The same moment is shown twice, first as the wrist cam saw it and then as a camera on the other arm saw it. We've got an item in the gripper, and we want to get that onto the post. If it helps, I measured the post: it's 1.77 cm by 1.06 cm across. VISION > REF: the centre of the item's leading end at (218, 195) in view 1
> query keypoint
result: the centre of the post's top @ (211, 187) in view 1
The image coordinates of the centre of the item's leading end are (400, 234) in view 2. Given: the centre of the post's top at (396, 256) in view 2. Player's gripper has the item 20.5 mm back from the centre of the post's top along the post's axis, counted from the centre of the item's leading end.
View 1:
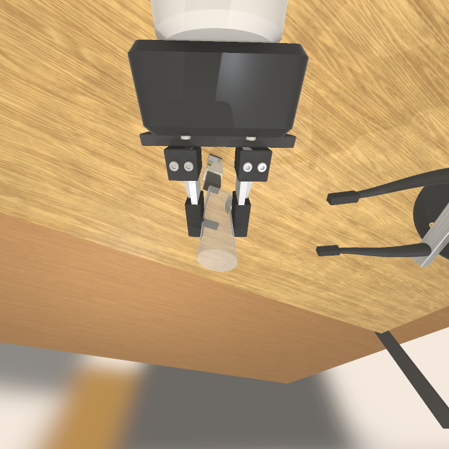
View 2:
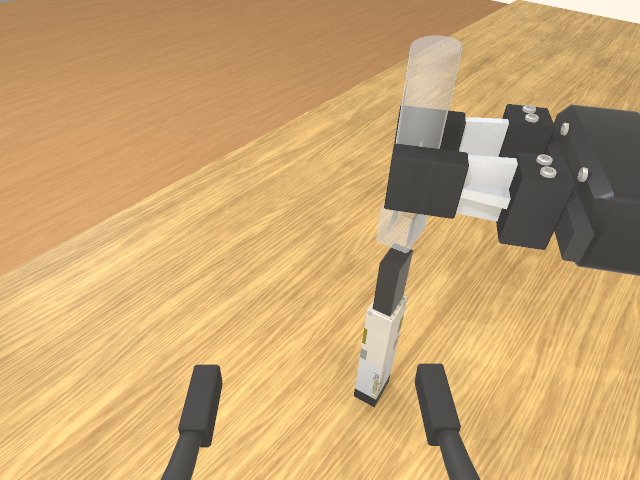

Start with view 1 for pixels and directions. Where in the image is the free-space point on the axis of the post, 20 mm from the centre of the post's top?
(211, 195)
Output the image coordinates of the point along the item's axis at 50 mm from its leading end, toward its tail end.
(217, 224)
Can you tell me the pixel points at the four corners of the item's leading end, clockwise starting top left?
(209, 184), (231, 192), (225, 206), (204, 199)
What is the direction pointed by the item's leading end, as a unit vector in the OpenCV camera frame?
[-0.01, -0.57, 0.82]
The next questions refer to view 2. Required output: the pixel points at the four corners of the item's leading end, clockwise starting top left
(395, 215), (425, 226), (407, 254), (375, 241)
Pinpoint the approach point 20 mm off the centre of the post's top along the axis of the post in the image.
(402, 225)
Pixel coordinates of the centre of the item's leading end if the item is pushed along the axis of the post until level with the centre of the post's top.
(394, 265)
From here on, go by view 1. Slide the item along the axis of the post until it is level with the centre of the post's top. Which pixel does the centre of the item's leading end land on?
(218, 188)
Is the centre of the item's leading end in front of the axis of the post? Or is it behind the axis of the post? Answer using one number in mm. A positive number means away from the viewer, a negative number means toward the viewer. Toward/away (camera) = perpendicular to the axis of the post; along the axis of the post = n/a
0.1
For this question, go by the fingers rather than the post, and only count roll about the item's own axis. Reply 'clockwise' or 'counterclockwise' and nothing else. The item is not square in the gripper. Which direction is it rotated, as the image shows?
clockwise
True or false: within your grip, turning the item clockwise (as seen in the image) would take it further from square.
True
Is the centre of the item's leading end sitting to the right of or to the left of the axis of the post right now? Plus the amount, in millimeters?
right, 6.8 mm
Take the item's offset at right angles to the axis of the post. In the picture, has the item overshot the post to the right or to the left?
It has overshot to the right.
